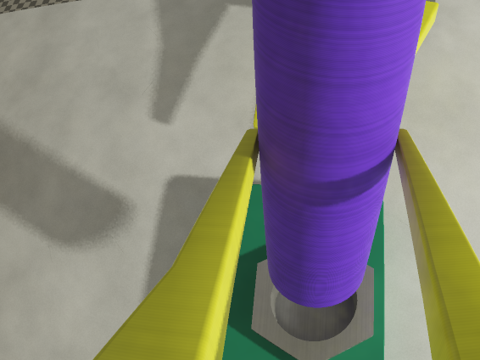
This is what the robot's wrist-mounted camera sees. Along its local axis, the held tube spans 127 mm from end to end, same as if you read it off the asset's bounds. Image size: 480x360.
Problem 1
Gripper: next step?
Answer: Tilt the held tube's tail end 3° to the left and 14° toward the bottom of the picture, pivoting on its tip. Move the held tube 1.6 mm to the left and 7.4 mm toward the bottom of the picture. Then guide it straight in.
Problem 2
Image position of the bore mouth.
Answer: (313, 299)
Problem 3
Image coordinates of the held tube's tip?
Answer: (316, 264)
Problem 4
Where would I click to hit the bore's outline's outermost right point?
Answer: (357, 299)
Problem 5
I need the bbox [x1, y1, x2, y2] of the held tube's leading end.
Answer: [268, 224, 364, 307]
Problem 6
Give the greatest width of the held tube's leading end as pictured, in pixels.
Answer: 97
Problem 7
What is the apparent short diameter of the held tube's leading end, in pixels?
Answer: 82
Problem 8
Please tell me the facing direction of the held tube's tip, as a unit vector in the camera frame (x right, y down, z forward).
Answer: [-0.06, 0.75, 0.66]
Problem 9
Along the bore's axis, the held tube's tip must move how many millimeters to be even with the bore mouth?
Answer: Unclear when looking along the axis: probably 30 to 53 mm. A side view would help.
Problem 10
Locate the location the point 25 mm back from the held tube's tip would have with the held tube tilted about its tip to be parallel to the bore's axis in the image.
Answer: (315, 244)
